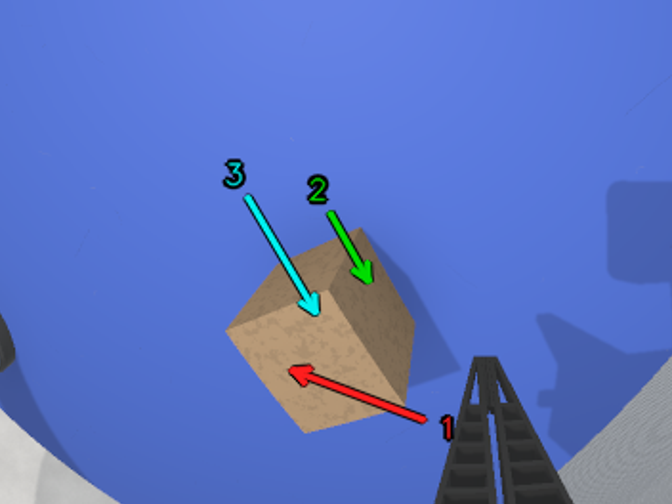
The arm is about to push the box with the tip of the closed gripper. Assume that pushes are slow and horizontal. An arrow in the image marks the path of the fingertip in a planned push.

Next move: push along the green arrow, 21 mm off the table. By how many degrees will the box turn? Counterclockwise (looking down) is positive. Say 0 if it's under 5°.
-24
